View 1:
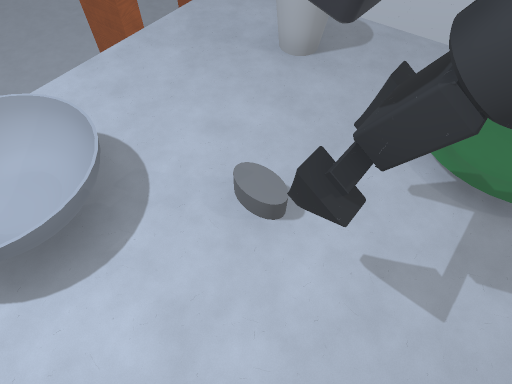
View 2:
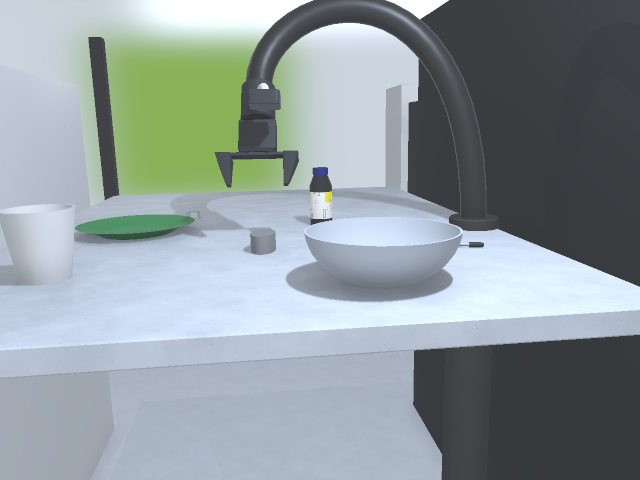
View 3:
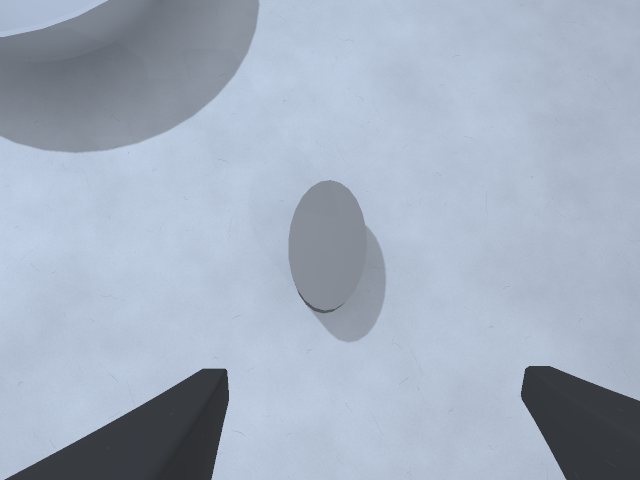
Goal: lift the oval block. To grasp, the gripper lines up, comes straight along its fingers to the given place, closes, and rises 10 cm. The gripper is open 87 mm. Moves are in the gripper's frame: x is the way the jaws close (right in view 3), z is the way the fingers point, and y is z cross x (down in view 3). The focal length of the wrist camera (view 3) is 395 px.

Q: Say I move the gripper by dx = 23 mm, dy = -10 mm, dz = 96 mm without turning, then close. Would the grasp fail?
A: Yes.
